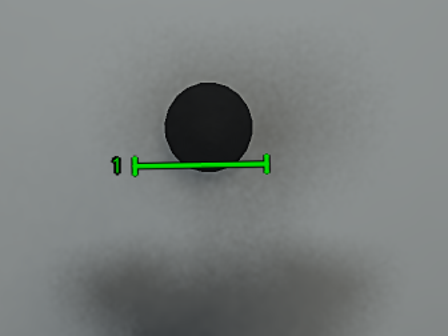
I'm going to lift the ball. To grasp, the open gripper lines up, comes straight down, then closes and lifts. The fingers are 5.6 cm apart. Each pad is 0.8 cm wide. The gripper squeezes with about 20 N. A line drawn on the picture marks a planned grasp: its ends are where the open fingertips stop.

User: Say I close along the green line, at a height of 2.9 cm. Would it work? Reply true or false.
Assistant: false
